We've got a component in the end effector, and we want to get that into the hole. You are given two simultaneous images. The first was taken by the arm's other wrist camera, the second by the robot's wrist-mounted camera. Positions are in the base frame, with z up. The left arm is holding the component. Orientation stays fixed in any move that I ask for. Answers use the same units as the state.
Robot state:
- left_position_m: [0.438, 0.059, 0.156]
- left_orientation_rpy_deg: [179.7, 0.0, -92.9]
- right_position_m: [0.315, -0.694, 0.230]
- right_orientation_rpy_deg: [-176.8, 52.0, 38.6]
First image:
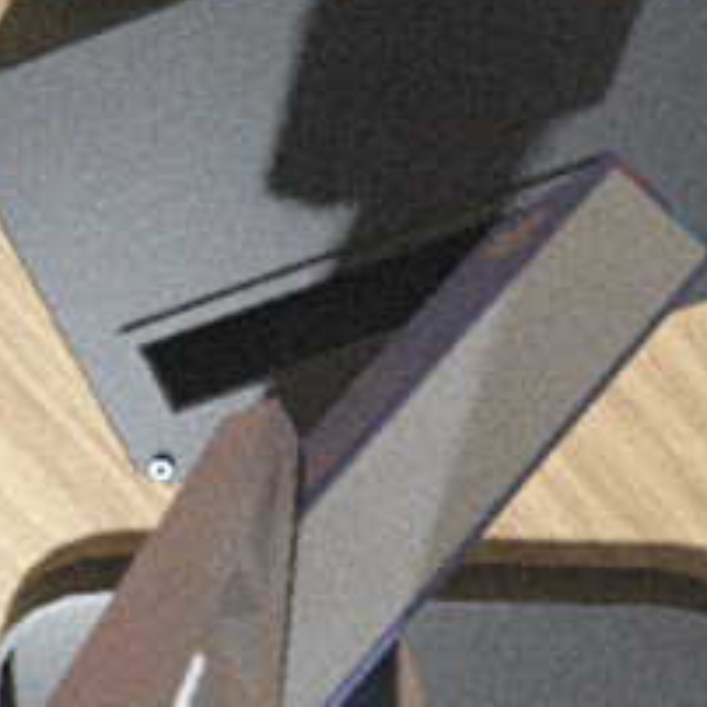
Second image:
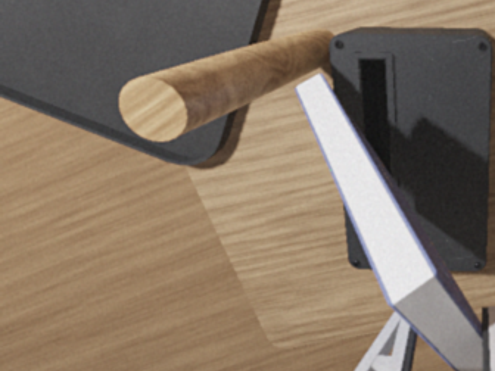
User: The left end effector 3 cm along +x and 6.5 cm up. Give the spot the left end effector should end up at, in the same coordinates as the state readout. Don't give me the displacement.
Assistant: [0.468, 0.059, 0.221]
